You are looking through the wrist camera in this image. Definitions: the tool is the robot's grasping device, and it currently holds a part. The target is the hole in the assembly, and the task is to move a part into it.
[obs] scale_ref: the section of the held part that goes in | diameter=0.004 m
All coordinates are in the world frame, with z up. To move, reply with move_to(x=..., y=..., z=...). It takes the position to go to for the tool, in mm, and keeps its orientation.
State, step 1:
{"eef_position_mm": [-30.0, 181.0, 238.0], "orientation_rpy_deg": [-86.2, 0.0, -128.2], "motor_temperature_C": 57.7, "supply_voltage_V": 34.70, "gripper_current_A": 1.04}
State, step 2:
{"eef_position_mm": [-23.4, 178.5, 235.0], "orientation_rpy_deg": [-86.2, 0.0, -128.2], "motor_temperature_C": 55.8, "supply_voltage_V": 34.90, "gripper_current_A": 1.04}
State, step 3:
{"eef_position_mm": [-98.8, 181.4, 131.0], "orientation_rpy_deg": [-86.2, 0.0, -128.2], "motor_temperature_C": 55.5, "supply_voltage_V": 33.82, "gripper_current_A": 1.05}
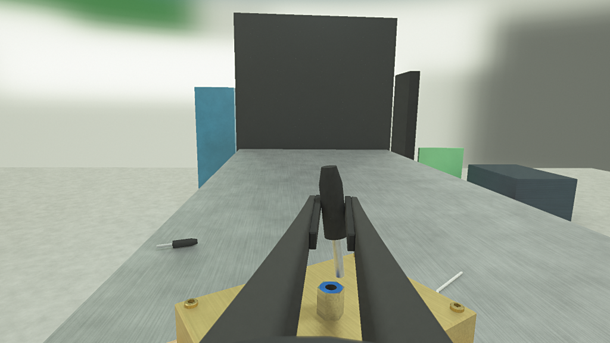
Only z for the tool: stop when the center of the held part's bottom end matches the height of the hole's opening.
move_to(x=-98.8, y=181.4, z=129.5)
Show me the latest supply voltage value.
33.82 V
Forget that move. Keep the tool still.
move_to(x=-98.8, y=181.4, z=131.0)
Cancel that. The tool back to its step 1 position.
move_to(x=-30.0, y=181.0, z=238.0)
